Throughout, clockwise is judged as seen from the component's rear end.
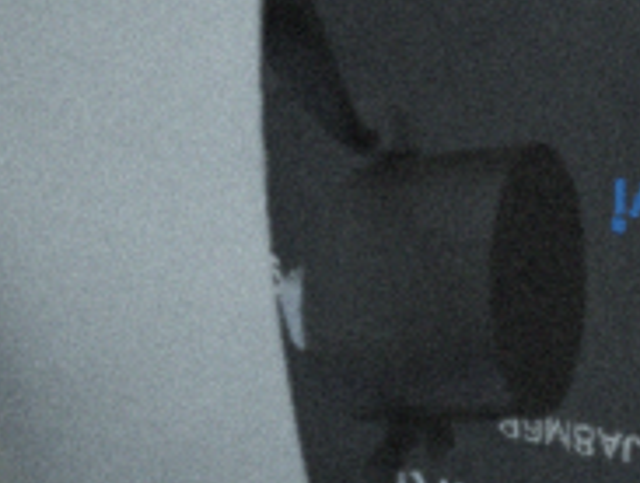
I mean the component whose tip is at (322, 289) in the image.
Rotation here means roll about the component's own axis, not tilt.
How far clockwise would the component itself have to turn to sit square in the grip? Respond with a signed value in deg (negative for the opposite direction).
17
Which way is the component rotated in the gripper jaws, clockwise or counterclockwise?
Counterclockwise
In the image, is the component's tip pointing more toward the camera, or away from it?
Away
